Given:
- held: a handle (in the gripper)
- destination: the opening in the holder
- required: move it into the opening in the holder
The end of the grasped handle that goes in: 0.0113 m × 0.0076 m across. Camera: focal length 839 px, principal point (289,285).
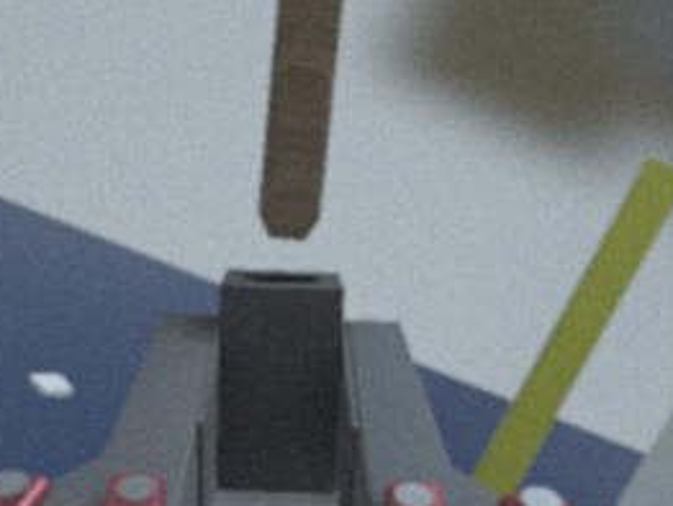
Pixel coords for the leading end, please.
(286,238)
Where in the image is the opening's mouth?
(282,278)
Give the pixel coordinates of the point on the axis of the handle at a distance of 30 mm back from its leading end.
(304,63)
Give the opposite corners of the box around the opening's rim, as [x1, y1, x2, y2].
[243, 273, 321, 284]
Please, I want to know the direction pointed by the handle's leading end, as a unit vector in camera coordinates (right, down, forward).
[-0.10, 0.98, 0.18]
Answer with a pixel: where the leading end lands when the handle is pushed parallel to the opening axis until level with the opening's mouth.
(285,275)
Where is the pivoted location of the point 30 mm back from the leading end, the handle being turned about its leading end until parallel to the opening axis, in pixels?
(292,62)
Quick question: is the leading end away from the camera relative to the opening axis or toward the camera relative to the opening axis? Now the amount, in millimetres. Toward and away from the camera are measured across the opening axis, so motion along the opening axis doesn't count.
Hard to tell from this view: somewhere between 5.0 mm toward and 7.0 mm away. I'd look again from closer, or from another side.
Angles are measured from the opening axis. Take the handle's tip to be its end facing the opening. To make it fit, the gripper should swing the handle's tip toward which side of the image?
Right
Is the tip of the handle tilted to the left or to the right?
The tip is tilted to the left.
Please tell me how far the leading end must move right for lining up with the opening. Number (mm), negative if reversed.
-0.5
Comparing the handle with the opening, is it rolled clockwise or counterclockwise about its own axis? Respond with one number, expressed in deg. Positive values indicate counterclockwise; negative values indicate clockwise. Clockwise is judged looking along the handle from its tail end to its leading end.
9
